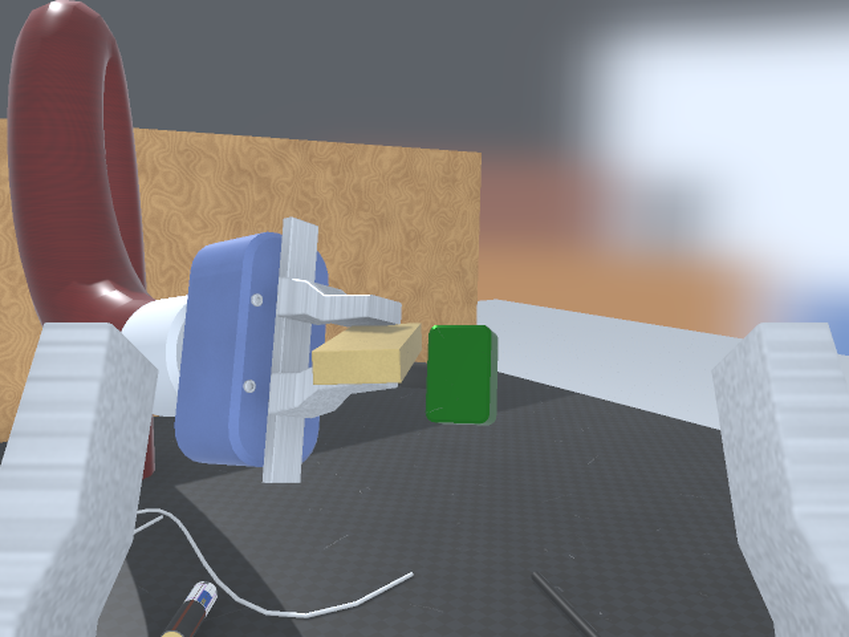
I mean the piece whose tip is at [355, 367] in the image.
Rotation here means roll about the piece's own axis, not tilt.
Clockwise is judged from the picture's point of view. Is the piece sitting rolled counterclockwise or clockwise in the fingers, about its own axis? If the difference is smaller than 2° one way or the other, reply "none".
counterclockwise

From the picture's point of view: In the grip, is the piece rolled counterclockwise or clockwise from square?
counterclockwise

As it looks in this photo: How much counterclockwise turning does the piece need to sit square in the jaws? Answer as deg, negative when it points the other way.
-4

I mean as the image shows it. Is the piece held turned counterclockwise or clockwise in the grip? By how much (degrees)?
counterclockwise, 4°
